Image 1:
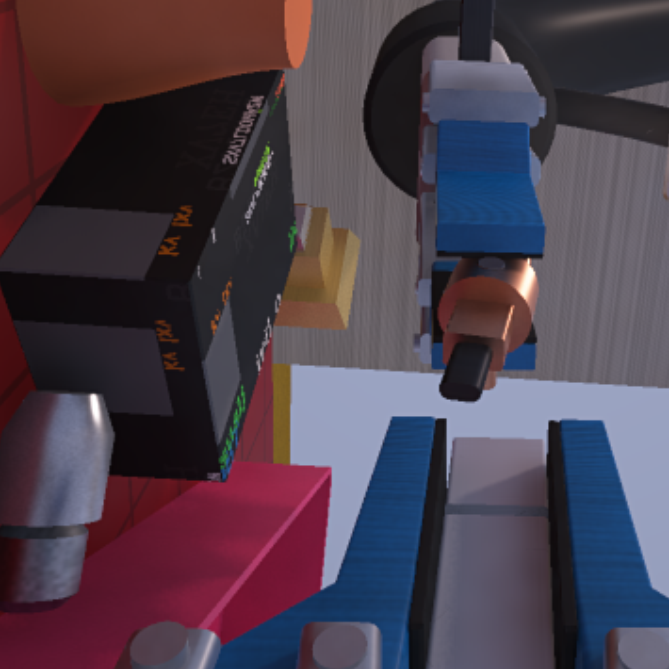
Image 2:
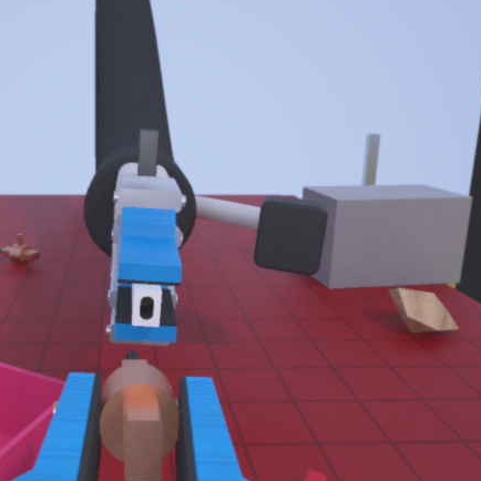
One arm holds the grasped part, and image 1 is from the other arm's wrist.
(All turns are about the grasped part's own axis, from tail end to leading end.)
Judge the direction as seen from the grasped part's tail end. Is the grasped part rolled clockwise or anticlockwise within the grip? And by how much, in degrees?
0 deg

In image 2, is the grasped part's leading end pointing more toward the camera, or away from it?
away
